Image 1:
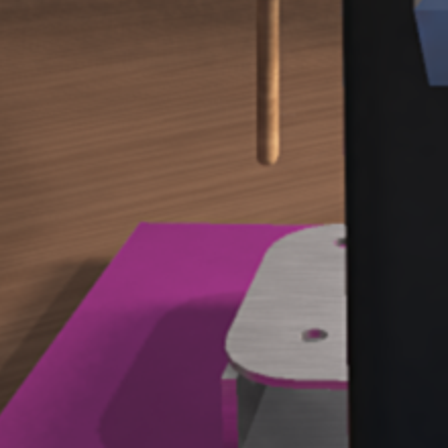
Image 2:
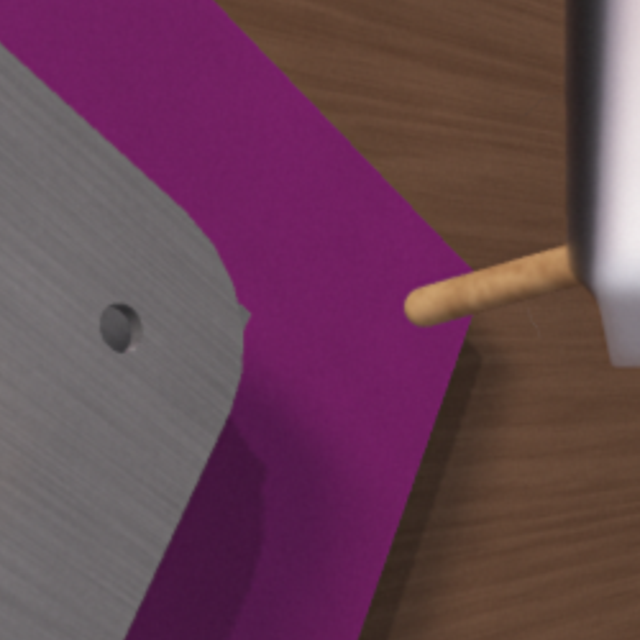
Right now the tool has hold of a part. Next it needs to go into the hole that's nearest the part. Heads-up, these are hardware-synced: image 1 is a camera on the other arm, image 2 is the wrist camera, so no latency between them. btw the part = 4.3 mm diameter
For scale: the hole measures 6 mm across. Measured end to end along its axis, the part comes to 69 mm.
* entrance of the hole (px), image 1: [313, 335]
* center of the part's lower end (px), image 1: [266, 165]
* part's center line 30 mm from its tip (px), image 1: [267, 23]
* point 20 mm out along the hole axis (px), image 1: [311, 246]
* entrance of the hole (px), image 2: [121, 328]
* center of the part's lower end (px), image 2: [410, 311]
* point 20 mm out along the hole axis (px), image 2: [242, 291]
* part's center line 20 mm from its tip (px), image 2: [554, 270]
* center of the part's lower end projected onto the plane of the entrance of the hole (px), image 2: [175, 376]
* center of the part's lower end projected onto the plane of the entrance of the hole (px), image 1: [270, 333]
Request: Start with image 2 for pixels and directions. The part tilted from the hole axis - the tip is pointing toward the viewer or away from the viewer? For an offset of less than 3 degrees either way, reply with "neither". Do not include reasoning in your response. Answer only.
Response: neither
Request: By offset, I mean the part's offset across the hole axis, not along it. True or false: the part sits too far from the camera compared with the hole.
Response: True
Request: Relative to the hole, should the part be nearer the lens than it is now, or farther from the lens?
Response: Nearer
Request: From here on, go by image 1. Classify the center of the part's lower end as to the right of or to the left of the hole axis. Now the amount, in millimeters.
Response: left, 8.8 mm
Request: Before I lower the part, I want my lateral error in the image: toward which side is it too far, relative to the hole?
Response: The left.
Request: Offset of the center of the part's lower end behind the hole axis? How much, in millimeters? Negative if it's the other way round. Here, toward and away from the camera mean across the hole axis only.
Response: 2.1
